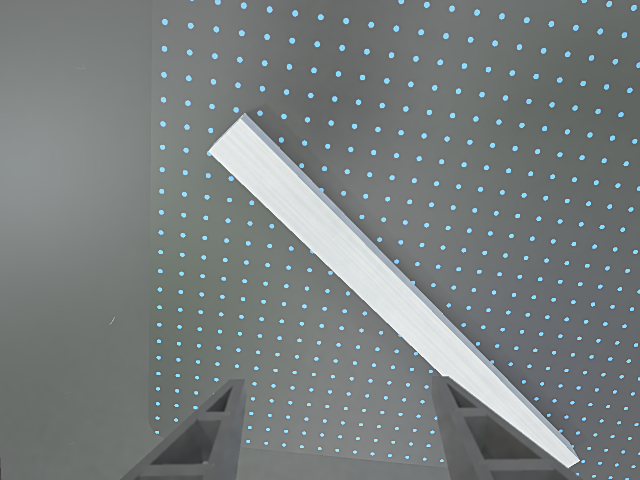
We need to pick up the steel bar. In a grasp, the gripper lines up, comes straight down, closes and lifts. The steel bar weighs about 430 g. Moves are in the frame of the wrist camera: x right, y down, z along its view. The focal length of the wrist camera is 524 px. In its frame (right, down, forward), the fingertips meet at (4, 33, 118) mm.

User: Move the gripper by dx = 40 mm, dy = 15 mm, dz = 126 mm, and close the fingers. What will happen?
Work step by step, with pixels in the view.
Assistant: Open fingertips: (370, 342) and (460, 341)
Their height above the table: 8 mm
Way in: a finger hits the steel bar at (462, 351).
Answer: A finger hits the steel bar on the way in.

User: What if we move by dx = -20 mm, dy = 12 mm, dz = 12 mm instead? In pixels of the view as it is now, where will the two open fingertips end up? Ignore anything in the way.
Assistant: (172, 424) and (341, 421)

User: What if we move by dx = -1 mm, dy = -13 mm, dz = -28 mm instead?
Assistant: (220, 359) and (462, 356)
